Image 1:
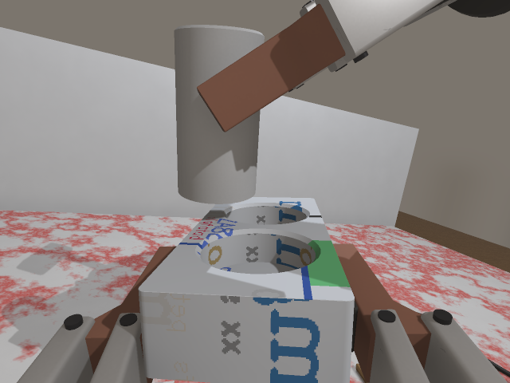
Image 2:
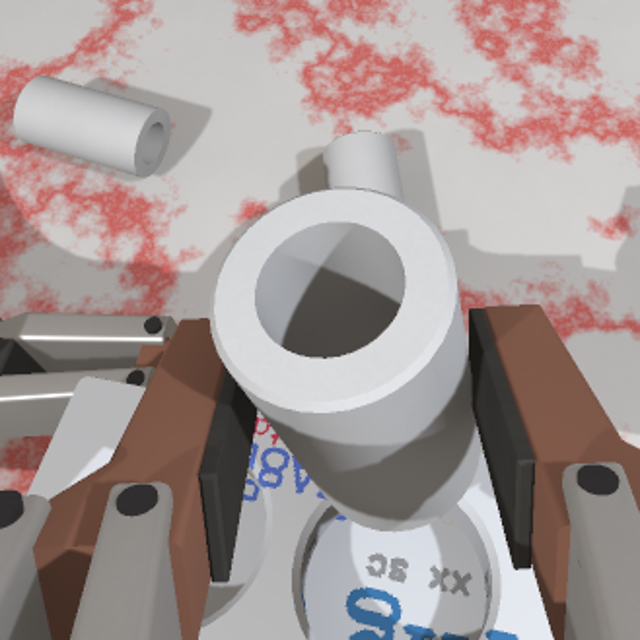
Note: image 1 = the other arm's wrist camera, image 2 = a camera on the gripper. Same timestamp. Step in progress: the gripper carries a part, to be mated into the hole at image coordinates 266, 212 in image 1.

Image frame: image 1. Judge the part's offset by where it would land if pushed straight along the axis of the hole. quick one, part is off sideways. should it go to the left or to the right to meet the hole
to the right
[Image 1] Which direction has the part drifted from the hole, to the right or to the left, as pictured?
It has drifted to the left.
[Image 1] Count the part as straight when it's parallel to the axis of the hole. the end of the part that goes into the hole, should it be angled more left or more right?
right
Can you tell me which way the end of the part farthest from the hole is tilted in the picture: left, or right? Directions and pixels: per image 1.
Right
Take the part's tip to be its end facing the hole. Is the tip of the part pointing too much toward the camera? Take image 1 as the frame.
No
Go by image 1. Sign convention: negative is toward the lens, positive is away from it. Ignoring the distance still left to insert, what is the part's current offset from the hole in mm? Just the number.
-1
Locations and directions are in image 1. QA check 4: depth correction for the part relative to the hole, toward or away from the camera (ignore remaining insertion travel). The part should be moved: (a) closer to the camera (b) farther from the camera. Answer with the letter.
b
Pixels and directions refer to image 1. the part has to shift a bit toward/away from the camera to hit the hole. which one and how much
away, 1 mm
